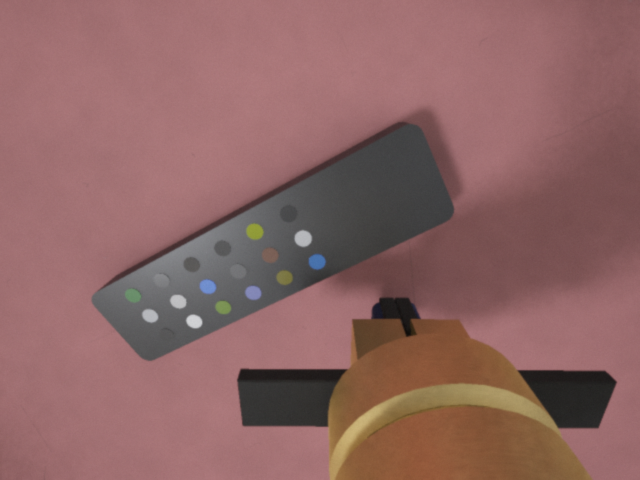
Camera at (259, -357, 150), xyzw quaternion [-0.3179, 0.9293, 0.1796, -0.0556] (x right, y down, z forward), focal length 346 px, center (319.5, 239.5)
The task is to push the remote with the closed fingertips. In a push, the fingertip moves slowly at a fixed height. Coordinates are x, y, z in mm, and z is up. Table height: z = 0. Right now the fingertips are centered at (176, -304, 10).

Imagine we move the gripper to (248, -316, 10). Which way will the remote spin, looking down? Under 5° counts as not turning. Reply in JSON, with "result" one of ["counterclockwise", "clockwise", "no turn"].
{"result": "counterclockwise"}
